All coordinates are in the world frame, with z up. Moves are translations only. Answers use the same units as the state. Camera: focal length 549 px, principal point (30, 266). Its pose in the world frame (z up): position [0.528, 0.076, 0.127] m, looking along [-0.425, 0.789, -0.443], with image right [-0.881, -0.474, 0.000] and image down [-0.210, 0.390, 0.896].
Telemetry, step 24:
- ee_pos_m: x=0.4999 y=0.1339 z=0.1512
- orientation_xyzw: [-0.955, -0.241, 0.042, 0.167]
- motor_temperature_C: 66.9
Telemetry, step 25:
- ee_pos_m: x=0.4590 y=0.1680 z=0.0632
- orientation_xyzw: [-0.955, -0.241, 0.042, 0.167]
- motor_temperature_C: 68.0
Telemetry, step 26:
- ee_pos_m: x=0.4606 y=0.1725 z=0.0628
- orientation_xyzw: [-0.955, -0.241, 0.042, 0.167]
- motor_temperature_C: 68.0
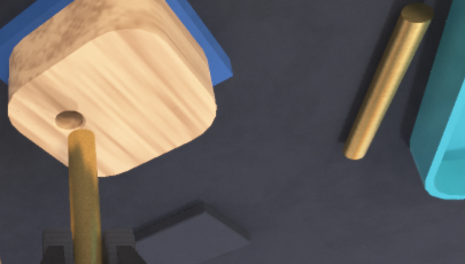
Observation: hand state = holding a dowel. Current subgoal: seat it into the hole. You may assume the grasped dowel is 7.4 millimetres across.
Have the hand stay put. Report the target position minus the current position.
x=0.0000 y=0.0000 z=0.0000
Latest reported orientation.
[-0.955, -0.241, 0.042, 0.167]
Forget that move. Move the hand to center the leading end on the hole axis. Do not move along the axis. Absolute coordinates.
x=0.4620 y=0.1759 z=0.0628
